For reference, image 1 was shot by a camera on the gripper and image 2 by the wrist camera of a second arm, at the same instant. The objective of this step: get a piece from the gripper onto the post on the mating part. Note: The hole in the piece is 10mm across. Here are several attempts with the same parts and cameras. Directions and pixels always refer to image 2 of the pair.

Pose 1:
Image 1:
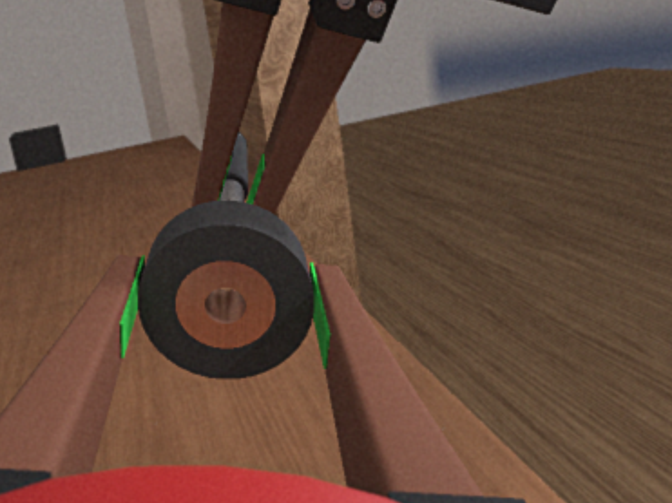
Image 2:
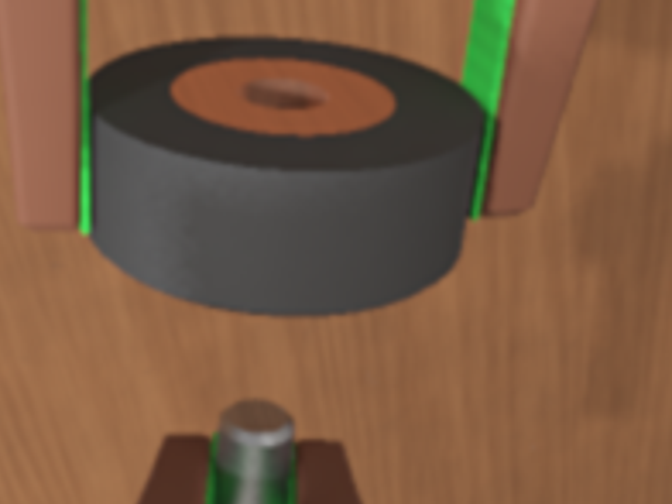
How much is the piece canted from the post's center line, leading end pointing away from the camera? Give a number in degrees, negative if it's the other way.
0.0
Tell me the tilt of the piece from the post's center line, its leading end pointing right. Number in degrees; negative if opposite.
0.0
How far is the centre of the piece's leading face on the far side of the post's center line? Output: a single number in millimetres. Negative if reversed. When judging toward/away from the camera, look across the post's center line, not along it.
0
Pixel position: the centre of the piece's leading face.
[272, 225]
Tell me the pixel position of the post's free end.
[257, 415]
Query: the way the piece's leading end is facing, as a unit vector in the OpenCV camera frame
[-0.05, 0.89, 0.45]

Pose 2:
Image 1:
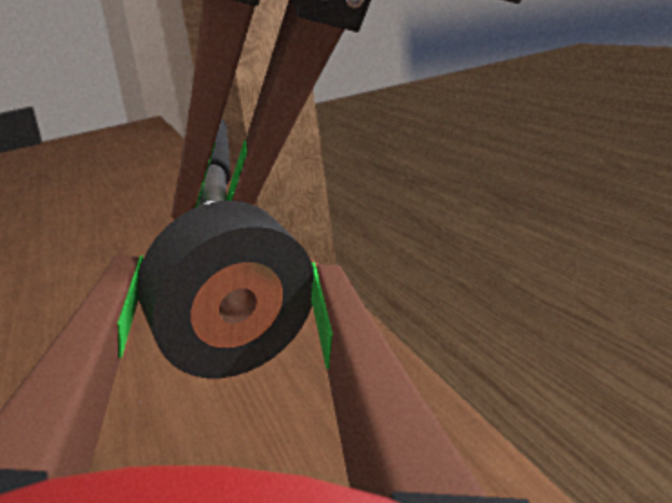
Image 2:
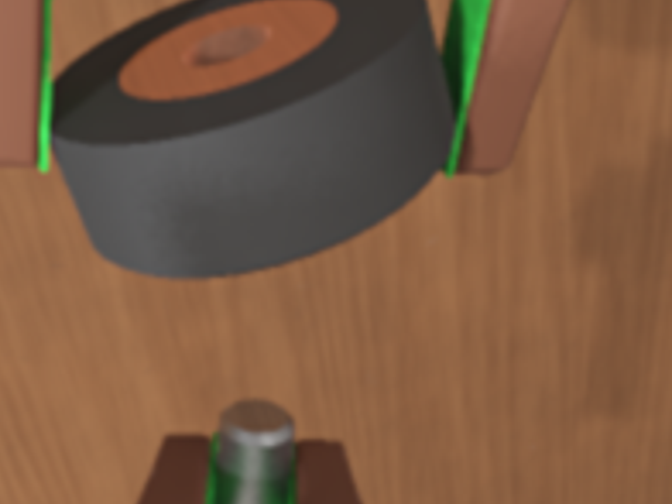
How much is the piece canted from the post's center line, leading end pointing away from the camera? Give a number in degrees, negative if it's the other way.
4.3
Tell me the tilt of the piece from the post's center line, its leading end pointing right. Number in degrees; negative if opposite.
19.8
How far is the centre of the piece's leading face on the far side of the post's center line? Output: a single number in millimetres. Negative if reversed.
1
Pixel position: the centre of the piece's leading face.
[267, 173]
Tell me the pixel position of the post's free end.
[257, 415]
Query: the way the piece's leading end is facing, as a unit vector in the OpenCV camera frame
[0.30, 0.83, 0.47]

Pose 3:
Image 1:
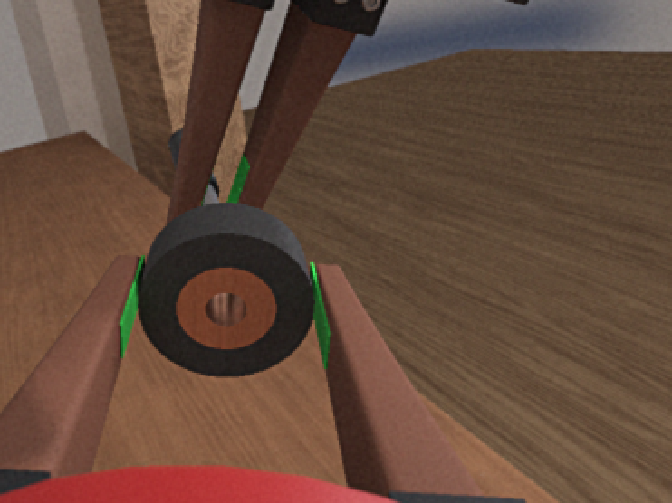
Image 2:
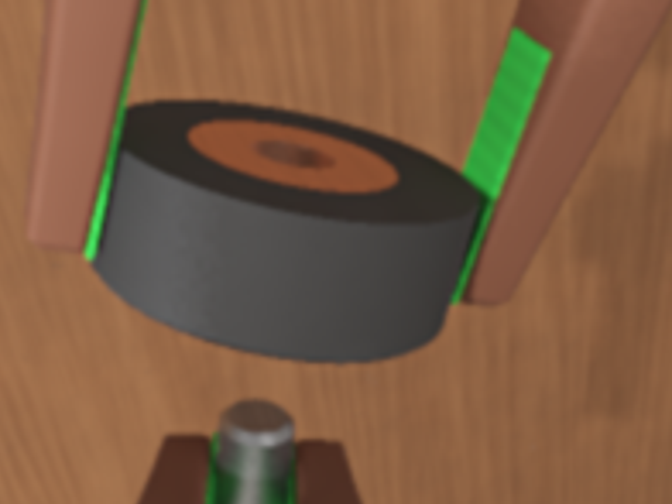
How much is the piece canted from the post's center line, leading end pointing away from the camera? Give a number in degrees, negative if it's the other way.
-6.7
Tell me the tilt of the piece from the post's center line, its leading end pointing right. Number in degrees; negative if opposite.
-7.3
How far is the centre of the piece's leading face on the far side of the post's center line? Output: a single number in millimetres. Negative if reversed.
1
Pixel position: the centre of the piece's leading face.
[265, 280]
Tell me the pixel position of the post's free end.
[257, 415]
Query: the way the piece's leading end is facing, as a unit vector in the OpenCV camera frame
[-0.18, 0.92, 0.35]

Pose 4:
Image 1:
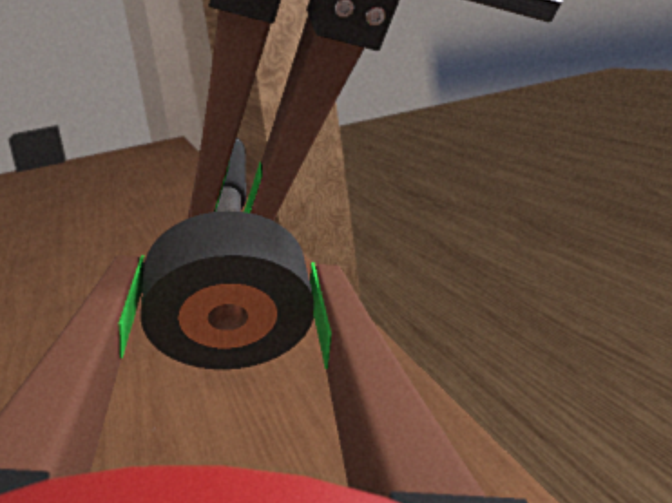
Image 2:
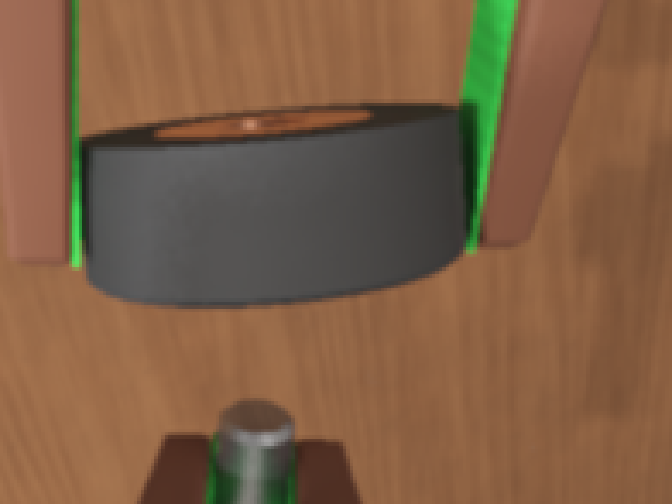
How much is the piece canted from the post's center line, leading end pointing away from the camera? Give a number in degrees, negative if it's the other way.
-15.9
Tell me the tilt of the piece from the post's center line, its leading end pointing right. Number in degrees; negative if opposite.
9.2
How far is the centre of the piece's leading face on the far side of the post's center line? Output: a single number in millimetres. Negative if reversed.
-2
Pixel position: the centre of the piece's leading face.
[274, 262]
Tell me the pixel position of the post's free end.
[257, 415]
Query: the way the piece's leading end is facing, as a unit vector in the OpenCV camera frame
[0.09, 0.98, 0.18]

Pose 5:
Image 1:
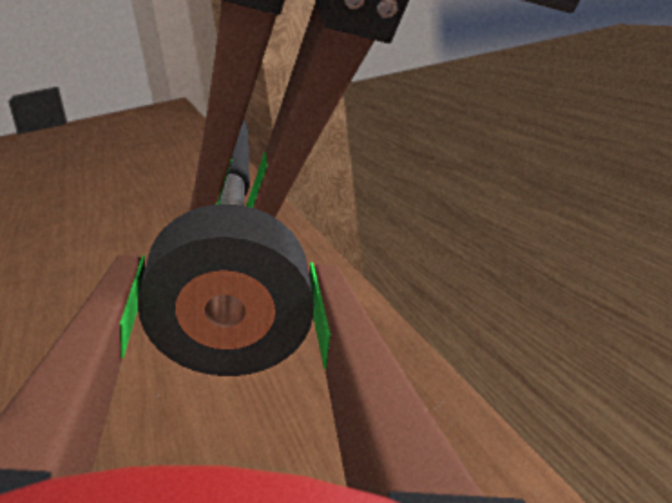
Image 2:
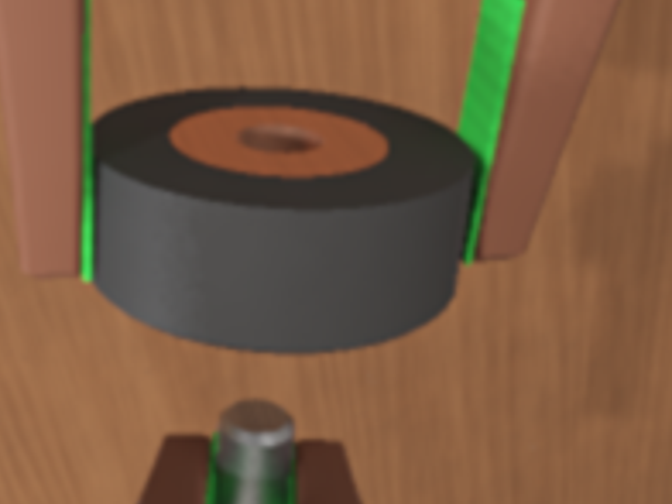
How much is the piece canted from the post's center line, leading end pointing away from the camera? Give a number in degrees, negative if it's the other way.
-3.4
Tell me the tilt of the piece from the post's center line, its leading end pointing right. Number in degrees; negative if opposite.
0.7
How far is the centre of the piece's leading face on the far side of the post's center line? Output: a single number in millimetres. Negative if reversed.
0
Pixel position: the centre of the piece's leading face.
[270, 268]
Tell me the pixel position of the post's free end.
[257, 415]
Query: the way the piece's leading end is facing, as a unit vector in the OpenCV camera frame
[-0.04, 0.92, 0.40]
